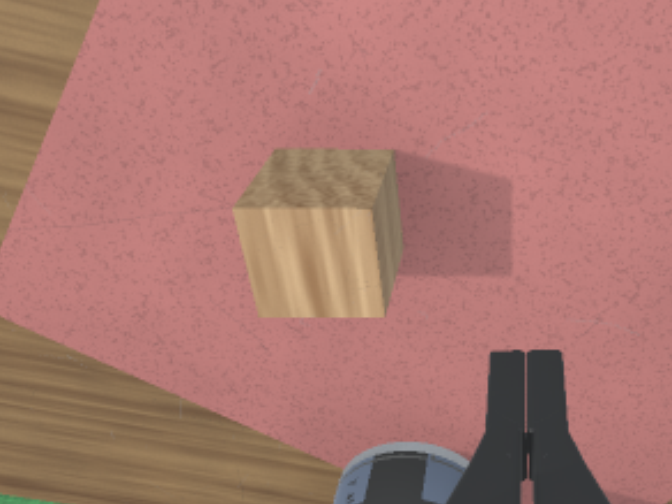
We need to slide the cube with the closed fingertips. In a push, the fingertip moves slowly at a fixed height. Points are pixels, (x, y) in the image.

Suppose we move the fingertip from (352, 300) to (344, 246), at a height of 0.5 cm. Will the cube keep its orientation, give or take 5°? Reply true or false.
true
